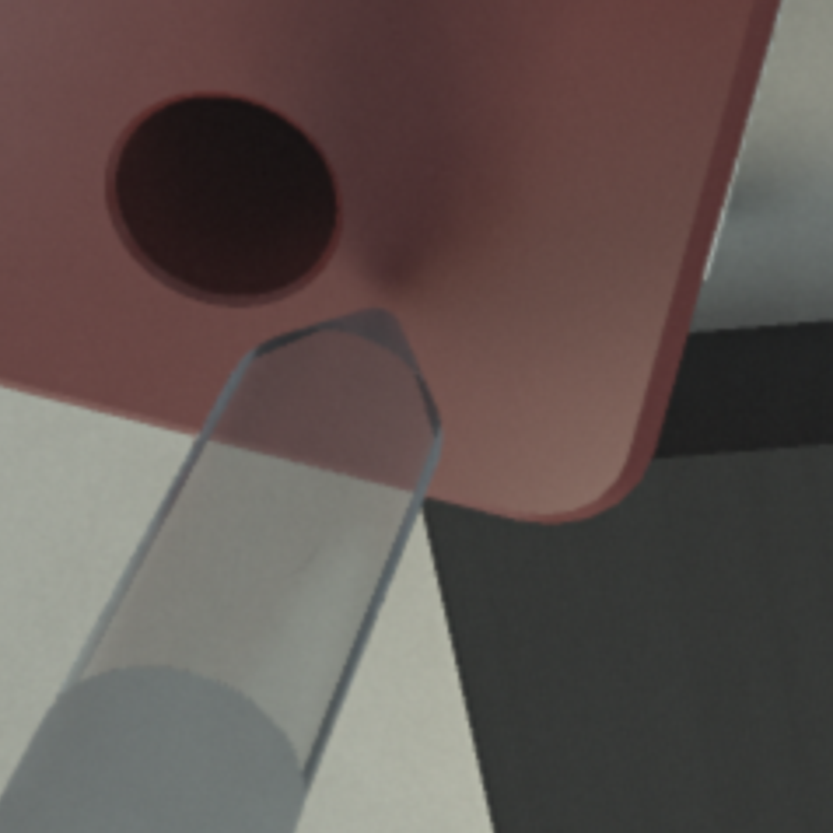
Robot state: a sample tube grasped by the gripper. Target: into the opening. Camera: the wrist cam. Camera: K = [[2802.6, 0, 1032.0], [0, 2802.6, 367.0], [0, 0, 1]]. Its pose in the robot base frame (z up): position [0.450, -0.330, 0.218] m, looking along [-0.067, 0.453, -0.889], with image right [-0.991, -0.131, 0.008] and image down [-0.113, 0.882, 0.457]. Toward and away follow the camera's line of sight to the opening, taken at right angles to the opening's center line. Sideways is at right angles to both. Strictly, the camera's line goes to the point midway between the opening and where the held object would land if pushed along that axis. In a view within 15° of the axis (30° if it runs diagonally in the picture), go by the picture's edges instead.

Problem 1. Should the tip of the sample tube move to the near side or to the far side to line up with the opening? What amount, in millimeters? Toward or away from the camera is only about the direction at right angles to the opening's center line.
near side, 2 mm
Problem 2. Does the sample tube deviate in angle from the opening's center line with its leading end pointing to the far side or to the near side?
near side
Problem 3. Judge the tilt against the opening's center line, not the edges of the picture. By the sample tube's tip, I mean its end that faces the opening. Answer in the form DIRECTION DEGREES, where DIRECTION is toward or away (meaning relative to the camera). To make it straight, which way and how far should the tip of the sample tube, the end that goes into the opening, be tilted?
away 3
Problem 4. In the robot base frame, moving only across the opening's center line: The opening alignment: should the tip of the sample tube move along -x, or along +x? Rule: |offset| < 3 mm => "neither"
+x
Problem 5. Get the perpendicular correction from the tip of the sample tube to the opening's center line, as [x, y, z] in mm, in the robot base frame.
[10.1, -6.0, 0.0]
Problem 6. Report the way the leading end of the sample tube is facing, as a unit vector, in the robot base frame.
[-0.02, -0.05, -1.00]
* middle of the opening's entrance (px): (224, 201)
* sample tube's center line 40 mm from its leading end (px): (195, 720)
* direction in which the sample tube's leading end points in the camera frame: [0.02, -0.50, 0.87]
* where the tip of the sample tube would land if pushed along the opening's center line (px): (387, 306)
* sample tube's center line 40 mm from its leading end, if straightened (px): (213, 691)
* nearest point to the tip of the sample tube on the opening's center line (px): (211, 222)
